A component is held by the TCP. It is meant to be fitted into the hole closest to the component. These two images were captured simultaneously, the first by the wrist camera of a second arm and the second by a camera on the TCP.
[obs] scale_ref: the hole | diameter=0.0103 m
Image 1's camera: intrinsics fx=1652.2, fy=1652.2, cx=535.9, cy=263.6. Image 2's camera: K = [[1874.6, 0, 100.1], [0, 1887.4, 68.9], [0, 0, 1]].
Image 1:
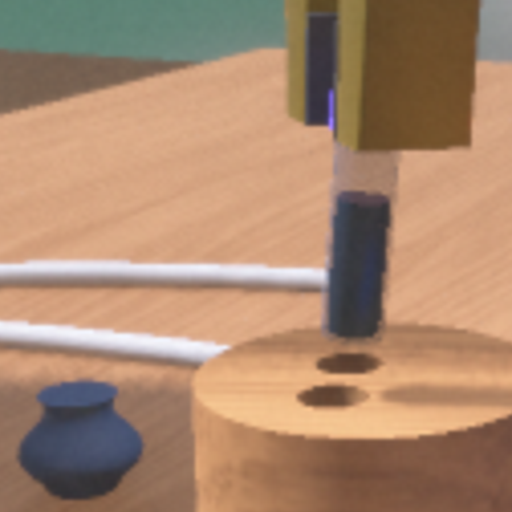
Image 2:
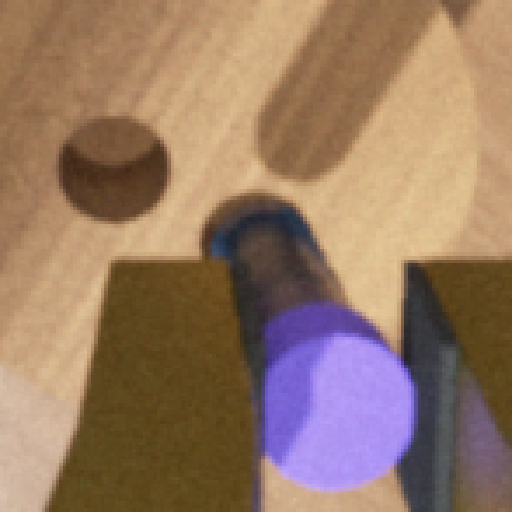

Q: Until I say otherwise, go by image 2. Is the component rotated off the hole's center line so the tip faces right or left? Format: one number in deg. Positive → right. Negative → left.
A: -3.6

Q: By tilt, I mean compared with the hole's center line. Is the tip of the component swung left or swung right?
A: It's swung left.

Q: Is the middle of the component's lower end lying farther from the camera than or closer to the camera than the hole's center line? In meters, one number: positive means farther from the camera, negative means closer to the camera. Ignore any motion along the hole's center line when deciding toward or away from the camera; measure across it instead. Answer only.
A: -0.003

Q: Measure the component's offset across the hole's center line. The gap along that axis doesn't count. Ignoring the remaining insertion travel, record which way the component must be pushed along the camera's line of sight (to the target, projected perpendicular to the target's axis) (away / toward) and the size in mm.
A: Away, 3 mm

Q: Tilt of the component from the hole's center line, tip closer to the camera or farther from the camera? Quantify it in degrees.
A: 4.1 degrees farther

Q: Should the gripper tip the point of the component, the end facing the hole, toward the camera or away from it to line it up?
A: Toward the camera

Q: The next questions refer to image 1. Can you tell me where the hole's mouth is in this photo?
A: (333, 396)

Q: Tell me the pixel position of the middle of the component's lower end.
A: (352, 336)

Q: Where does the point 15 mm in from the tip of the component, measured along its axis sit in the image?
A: (360, 235)

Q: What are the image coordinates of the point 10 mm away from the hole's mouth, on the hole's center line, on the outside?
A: (331, 329)

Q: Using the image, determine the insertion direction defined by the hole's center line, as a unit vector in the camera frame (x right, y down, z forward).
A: [-0.01, 0.97, 0.26]

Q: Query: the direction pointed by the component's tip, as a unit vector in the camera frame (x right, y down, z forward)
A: [-0.11, 0.96, 0.26]

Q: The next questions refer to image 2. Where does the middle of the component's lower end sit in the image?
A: (263, 248)

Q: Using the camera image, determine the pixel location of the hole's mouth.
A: (255, 244)

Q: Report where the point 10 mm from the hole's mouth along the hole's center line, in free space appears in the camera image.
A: (265, 288)

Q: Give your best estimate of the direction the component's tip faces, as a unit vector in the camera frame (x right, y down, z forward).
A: [-0.05, -0.21, 0.98]

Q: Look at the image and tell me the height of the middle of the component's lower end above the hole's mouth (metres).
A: 0.009

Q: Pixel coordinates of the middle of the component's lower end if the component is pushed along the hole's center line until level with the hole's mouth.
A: (255, 212)

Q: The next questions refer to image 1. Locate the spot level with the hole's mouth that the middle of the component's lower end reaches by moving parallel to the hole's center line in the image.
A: (353, 393)

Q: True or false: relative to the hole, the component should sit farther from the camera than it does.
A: False

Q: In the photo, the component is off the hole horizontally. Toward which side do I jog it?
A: The left side

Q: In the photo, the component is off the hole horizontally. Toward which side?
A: The right side
